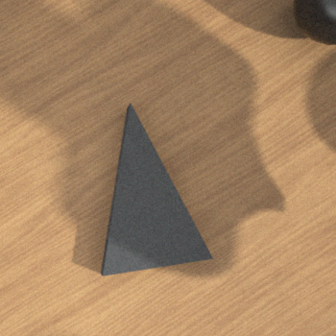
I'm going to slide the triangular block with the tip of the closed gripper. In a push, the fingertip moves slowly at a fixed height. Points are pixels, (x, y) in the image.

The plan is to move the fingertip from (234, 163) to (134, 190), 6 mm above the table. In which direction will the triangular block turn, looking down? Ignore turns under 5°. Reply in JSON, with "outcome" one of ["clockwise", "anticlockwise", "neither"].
{"outcome": "anticlockwise"}
